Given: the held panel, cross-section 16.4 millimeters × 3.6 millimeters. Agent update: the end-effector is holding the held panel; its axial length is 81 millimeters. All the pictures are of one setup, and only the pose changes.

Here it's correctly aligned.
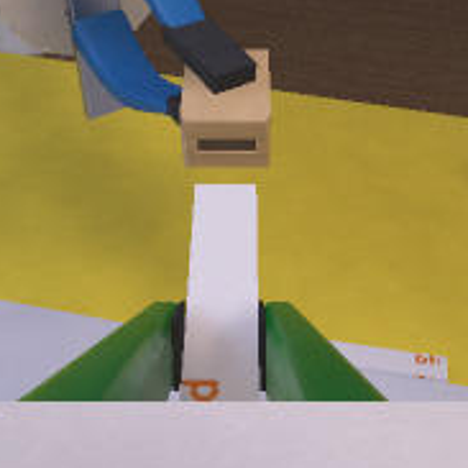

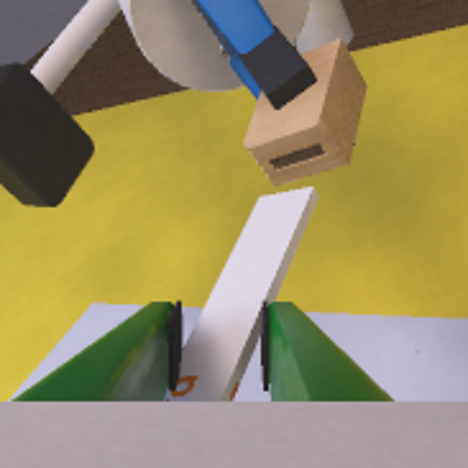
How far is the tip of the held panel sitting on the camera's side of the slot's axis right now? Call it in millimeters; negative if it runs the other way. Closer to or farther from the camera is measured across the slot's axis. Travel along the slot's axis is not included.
3
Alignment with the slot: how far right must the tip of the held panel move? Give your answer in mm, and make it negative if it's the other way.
-1
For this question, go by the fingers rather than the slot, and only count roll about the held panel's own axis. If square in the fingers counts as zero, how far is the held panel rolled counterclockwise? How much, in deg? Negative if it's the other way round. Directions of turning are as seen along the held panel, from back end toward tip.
26
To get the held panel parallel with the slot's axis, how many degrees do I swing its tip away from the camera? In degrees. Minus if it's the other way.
-6
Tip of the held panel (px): (288, 196)
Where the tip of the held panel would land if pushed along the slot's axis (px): (301, 152)
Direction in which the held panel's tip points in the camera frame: [0.32, -0.72, 0.62]

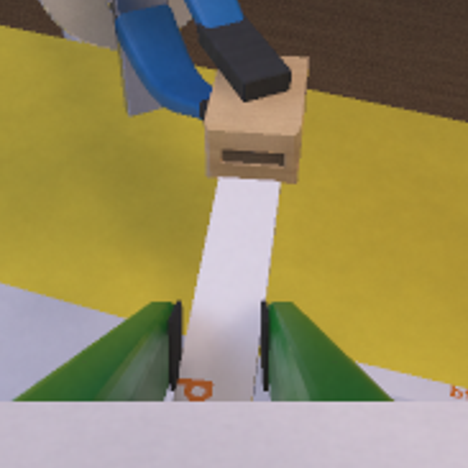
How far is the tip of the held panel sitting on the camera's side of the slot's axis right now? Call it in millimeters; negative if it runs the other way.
-4
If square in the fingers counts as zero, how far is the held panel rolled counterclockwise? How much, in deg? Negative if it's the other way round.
0
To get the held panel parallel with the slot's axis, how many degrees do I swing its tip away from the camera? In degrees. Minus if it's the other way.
2
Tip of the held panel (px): (249, 183)
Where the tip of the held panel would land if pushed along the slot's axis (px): (251, 171)
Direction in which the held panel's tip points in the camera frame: [0.11, -0.79, 0.61]

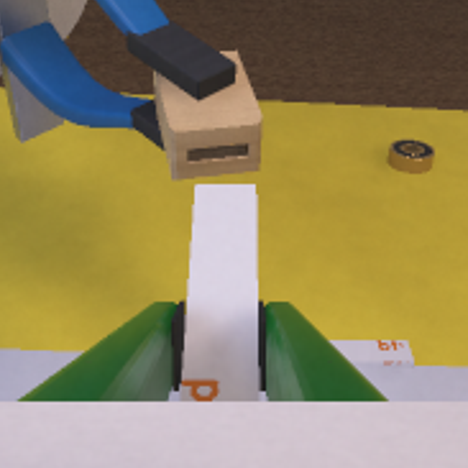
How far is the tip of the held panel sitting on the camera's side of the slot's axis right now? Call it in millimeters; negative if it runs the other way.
-4
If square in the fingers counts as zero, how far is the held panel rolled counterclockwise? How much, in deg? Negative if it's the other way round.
0
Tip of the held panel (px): (225, 188)
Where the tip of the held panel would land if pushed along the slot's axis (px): (219, 166)
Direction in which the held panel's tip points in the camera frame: [0.00, -0.77, 0.64]

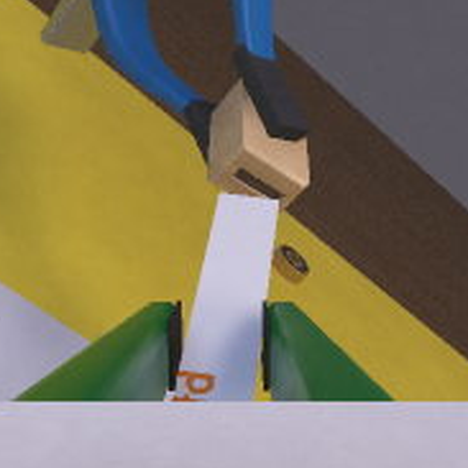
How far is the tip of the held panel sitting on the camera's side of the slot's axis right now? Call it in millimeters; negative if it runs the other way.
10
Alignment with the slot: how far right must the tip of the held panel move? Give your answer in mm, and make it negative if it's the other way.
3
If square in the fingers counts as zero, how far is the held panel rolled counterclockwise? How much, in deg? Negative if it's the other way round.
-4
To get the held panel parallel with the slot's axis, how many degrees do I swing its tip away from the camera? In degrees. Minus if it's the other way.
-5
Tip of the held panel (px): (249, 201)
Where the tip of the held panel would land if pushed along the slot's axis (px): (248, 158)
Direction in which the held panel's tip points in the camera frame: [0.11, -0.71, 0.70]

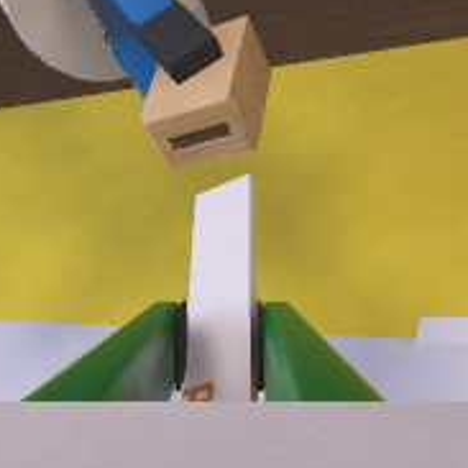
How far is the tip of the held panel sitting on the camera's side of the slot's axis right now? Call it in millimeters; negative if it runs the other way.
-13
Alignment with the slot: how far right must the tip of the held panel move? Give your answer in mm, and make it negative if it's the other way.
-10
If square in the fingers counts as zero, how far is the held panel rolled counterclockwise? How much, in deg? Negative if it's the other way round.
27
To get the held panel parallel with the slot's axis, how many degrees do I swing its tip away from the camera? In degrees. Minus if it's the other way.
-4
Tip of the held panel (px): (225, 188)
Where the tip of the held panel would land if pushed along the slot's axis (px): (225, 185)
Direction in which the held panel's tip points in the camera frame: [0.00, -0.77, 0.64]

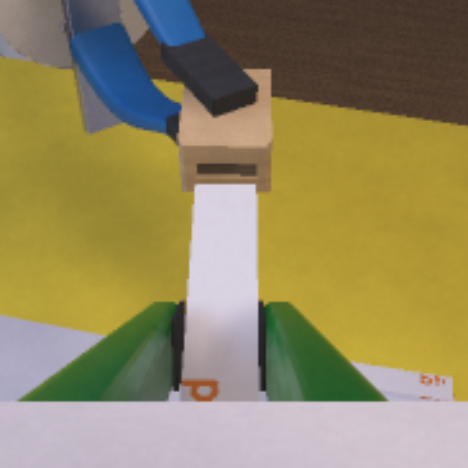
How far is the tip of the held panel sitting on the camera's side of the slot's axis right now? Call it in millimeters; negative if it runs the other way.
0
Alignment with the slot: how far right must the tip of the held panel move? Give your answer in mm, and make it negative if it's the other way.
0
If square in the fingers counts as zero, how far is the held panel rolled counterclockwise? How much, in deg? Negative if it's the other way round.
0
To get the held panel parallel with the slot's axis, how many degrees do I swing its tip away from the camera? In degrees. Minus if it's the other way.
0
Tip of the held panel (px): (225, 188)
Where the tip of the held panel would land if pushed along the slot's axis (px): (226, 171)
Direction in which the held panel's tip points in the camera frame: [0.00, -0.77, 0.64]

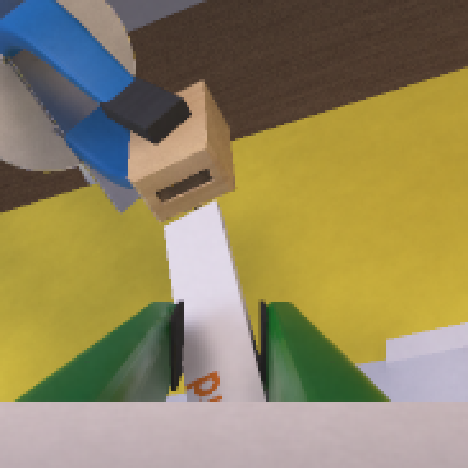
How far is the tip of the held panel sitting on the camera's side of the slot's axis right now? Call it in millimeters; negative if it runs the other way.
-4
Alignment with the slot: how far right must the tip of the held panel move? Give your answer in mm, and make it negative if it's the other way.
-2
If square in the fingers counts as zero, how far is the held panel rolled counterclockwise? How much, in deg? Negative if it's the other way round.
25
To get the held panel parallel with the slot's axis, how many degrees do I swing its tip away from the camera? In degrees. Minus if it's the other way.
-6
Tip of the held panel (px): (192, 218)
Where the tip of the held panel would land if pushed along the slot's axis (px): (192, 198)
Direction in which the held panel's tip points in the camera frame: [-0.15, -0.63, 0.76]
